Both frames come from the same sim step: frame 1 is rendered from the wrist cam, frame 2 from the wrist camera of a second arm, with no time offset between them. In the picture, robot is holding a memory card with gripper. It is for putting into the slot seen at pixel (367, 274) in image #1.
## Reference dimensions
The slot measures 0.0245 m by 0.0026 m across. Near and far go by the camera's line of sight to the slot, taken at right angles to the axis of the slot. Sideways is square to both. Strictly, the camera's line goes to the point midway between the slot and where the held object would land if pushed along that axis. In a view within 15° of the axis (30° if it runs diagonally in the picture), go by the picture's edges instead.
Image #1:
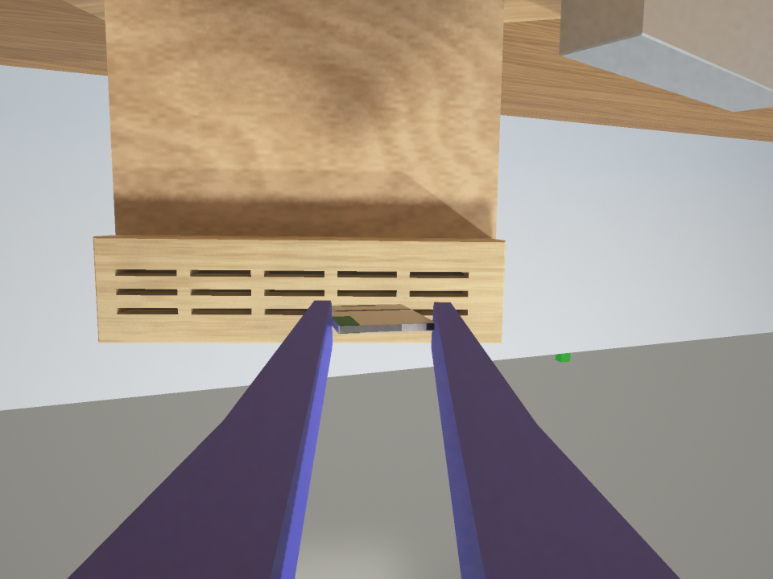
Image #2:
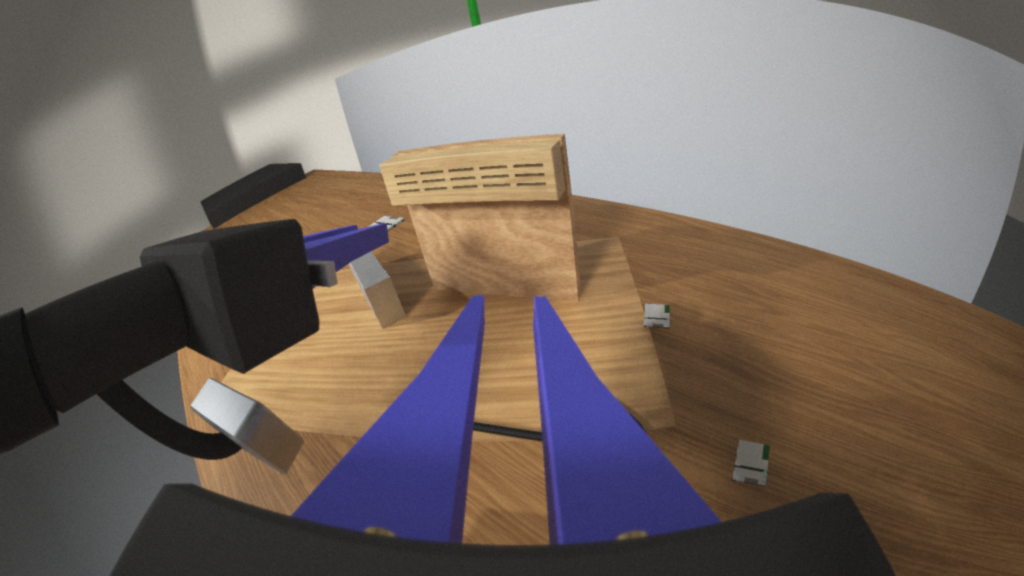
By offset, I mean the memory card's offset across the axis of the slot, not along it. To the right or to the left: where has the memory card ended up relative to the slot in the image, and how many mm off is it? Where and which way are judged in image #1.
To the left, 2.0 mm

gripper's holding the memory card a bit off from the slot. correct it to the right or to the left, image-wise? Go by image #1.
to the right

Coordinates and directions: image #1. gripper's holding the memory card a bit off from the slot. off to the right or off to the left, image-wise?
to the left

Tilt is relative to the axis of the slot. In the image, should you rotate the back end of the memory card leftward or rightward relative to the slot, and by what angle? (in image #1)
Leftward, 12°

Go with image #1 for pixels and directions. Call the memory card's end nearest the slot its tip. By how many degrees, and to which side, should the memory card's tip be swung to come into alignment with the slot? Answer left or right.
12 degrees, right

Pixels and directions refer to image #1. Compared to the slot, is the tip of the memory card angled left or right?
Left.

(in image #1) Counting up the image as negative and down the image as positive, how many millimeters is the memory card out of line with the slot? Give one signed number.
+3.8 mm
